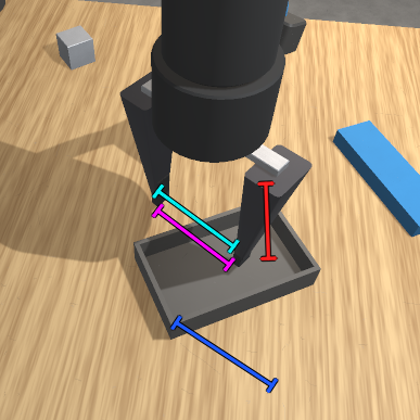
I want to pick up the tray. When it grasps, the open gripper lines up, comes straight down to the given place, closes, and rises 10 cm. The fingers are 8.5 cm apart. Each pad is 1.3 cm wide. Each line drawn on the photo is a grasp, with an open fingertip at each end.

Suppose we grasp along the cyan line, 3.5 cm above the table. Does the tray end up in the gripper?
No.
